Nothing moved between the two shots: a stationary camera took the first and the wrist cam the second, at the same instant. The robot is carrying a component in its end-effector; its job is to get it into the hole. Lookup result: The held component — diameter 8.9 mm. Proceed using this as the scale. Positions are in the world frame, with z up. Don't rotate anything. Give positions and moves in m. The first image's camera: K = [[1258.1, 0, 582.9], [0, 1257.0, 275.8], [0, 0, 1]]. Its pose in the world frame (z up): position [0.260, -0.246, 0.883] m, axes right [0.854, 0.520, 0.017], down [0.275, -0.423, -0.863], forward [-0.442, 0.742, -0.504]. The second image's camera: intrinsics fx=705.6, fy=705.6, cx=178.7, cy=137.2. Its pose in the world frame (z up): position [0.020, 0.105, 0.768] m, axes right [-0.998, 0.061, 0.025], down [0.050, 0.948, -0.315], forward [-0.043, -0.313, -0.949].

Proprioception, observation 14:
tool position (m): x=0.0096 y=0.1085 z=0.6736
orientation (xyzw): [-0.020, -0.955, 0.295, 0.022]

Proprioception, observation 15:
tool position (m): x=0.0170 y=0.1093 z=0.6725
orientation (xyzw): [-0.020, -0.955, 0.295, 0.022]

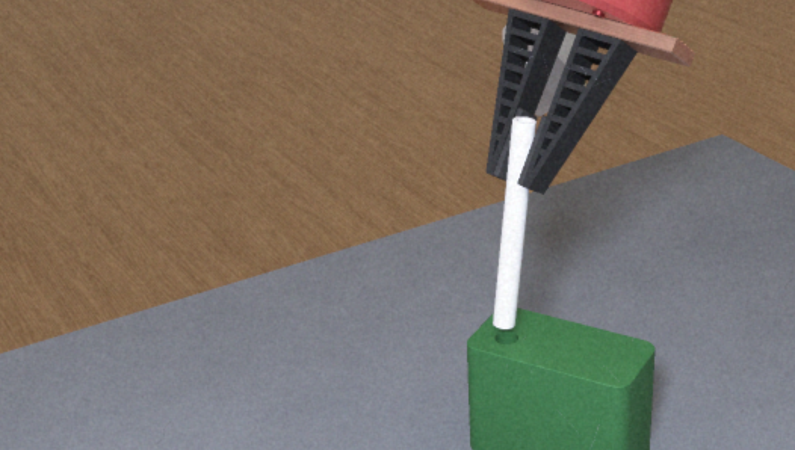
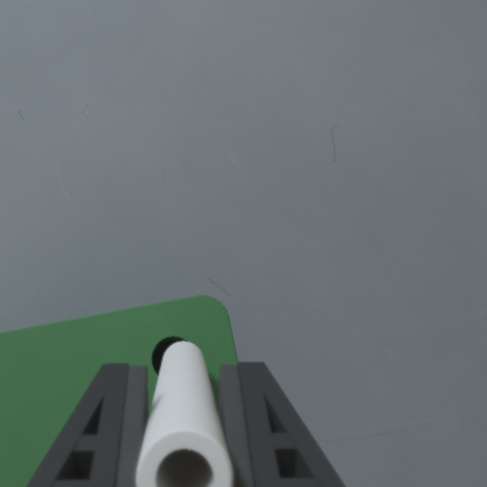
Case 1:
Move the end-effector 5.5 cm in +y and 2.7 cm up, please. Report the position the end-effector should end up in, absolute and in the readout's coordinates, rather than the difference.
x=0.0170 y=0.1643 z=0.6995
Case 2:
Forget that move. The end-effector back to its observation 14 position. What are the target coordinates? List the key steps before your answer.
Now at x=0.0170 y=0.1093 z=0.6725
Move by x=-0.0074 y=-0.0008 z=0.0011
x: 0.0170 - 0.0074 = 0.0096
y: 0.1093 - 0.0008 = 0.1085
z: 0.6725 + 0.0011 = 0.6736
So: x=0.0096 y=0.1085 z=0.6736
